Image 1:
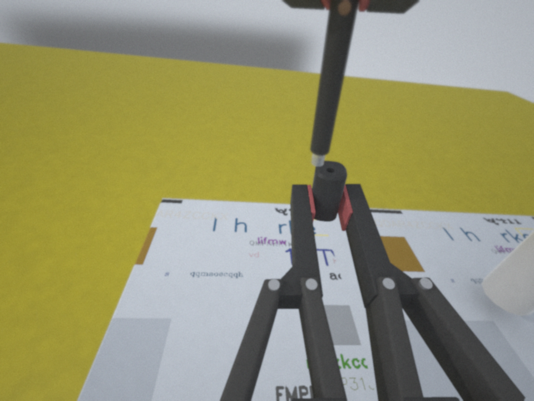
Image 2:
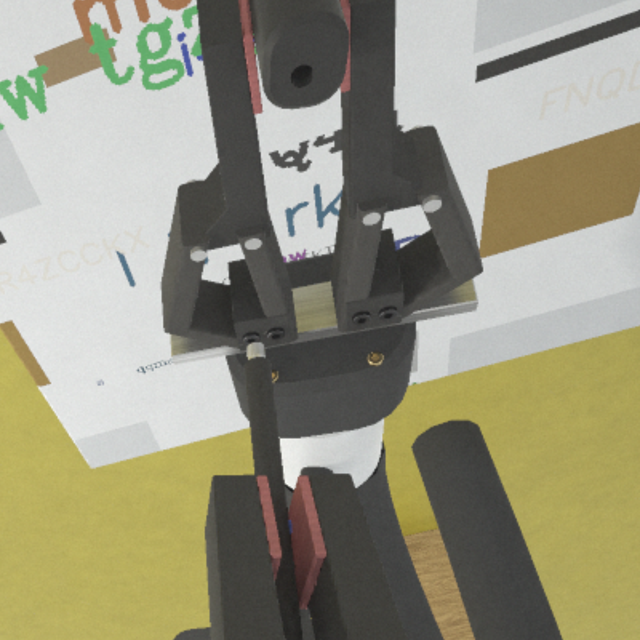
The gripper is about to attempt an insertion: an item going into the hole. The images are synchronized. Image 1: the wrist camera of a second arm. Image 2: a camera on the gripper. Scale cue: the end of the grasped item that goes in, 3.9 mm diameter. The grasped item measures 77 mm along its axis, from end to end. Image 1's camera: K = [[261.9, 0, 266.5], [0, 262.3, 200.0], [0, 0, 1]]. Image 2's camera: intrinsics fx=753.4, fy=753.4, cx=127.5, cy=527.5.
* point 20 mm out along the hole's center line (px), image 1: x=338, y=133
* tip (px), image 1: x=317, y=163

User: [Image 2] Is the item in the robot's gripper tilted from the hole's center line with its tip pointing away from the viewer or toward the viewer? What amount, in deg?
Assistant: 5.3 deg toward
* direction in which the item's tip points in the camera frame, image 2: [-0.02, -0.91, 0.41]
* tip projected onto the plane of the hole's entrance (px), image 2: x=243, y=259
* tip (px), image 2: x=255, y=347
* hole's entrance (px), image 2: x=302, y=76
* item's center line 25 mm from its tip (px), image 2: x=265, y=442
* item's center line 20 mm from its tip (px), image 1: x=327, y=102

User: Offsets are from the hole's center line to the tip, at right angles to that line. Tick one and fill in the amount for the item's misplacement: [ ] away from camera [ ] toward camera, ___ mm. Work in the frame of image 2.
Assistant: Away from camera, 40.4 mm

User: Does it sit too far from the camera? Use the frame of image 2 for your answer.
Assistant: Yes.
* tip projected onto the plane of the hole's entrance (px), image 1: x=306, y=226
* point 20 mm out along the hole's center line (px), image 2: x=316, y=139

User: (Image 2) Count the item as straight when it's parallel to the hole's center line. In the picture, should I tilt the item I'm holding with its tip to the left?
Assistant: Yes
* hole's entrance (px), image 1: x=330, y=170
